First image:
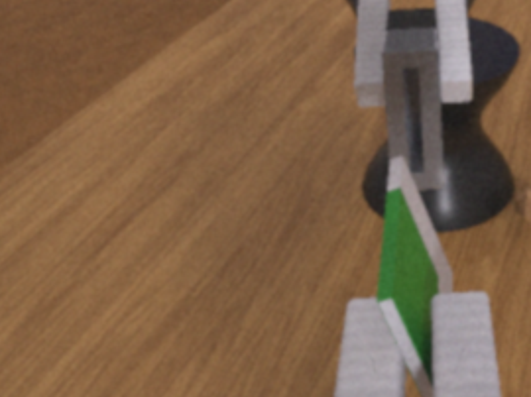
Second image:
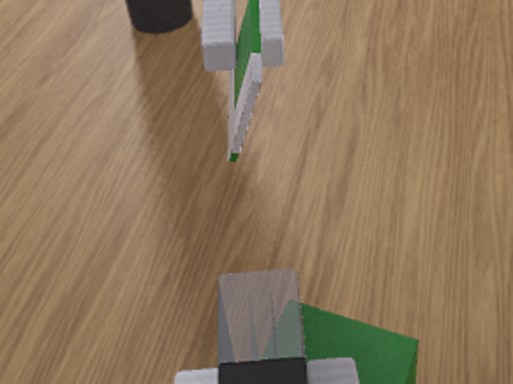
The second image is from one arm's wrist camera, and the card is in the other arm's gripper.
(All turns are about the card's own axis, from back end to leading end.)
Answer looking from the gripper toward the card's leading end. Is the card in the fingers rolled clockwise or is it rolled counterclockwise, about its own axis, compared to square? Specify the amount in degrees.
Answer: 17 degrees counterclockwise
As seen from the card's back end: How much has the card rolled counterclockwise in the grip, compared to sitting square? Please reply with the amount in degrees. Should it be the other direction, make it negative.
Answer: 17
